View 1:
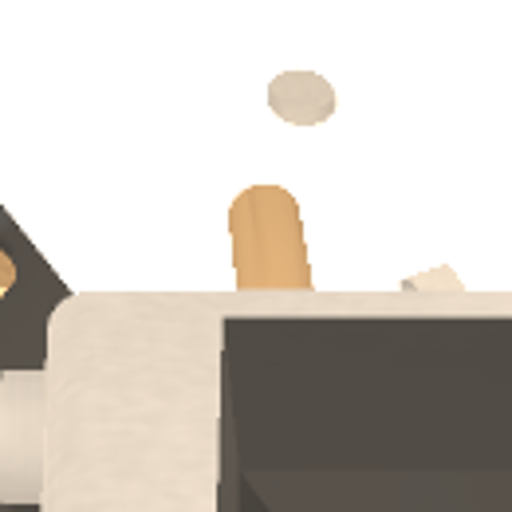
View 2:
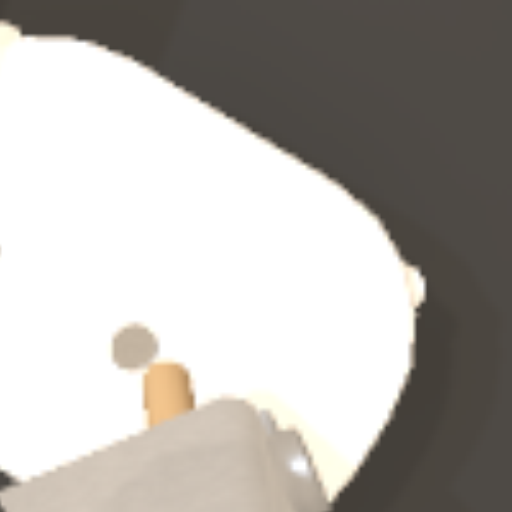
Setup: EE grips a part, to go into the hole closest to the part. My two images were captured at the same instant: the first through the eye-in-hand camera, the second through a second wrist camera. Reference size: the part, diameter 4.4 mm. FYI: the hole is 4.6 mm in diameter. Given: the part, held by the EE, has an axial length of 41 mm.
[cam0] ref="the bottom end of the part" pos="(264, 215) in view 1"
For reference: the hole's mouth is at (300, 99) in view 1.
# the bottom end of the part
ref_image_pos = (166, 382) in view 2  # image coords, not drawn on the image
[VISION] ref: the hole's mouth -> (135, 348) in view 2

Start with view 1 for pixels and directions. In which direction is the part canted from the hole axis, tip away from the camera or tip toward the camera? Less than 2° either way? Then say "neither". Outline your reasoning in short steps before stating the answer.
Tip at (264, 215)
10 mm back along its center line: (276, 296)
If it were straight, that would be at (240, 326)
The difference has a component of 31.5 px toward the camera
At about 13.25 px/mm, that's 31.5 / 13.25 = 2.4 mm
Its tail end leans asin(2.4 / 10) = 14° that way, so its tip points away from the camera
Answer: Away
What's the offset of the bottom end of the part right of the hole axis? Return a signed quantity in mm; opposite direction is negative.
-0.7
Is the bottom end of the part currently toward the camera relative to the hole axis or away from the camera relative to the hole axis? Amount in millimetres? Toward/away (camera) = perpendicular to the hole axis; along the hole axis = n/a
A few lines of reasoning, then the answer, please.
View 1: tip at (264, 215), hole at (300, 99)
View 2: tip at (166, 382), hole at (135, 348)
Let g be the gap along the axis, d the offset away from view 1's camera, and s the offset to the right in view 1
s ≈ -0.7 mm
In view 1 it looks 7.2 mm out along the axis: 0.6 g + 0.8 d = 7.2
In view 2 it looks 4.1 mm out along the axis: 0.21 g - 0.93 d - 0.3 s = 4.1
Solving: g = 13.5 mm, d = -1.1 mm
Answer: Toward, 1.1 mm
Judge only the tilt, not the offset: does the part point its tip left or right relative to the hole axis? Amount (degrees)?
Left, 9°
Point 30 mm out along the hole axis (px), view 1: (233, 421)
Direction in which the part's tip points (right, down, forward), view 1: [0.00, -0.44, 0.90]
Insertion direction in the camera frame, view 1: [0.19, -0.61, 0.77]
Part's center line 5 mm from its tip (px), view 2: (170, 409)
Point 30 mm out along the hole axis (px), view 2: (184, 412)
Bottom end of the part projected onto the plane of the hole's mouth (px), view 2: (146, 356)
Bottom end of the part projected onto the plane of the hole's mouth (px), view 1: (292, 83)
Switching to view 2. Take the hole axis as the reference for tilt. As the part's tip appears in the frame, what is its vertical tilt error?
Tip tilted up
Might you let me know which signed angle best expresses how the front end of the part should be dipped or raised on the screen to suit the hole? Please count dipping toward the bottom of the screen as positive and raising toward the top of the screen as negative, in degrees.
+16°
